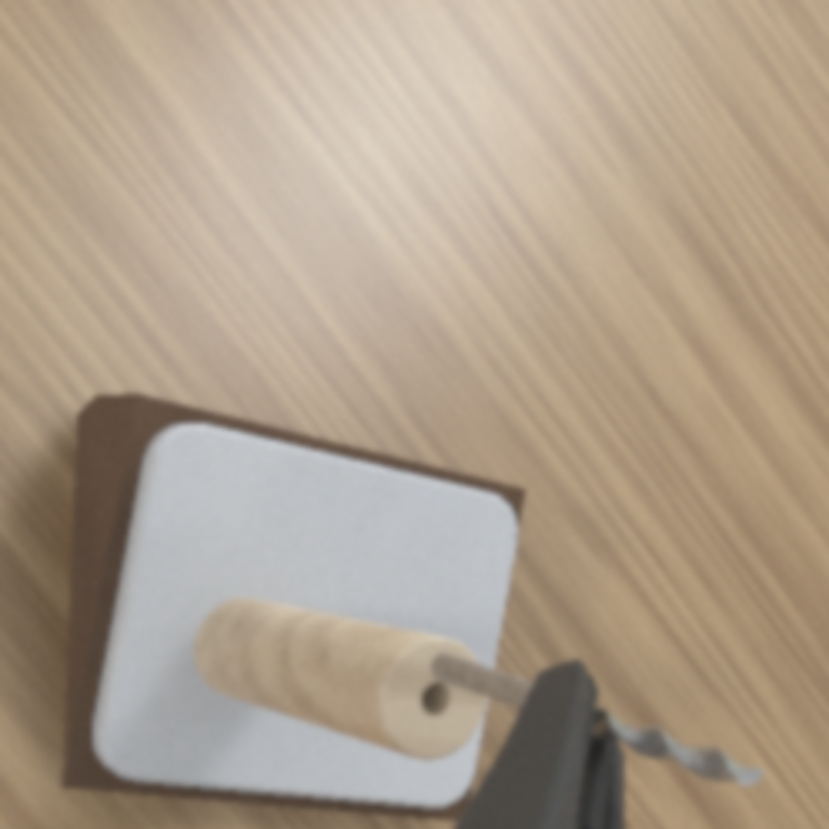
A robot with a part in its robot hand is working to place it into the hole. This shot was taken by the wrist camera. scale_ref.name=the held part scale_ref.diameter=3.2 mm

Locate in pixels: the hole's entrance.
(435, 699)

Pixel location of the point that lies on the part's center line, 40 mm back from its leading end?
(687, 753)

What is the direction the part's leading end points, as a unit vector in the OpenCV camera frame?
[-0.64, -0.17, 0.75]

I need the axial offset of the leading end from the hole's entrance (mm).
6 mm

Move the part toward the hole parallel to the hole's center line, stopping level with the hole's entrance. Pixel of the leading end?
(415, 660)

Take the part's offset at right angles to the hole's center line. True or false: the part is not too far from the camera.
True

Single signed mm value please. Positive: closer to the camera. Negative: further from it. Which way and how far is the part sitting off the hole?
4

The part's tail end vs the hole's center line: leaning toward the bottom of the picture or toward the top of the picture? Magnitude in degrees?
Down, 4 deg

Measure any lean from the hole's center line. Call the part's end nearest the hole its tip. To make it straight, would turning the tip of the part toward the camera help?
No
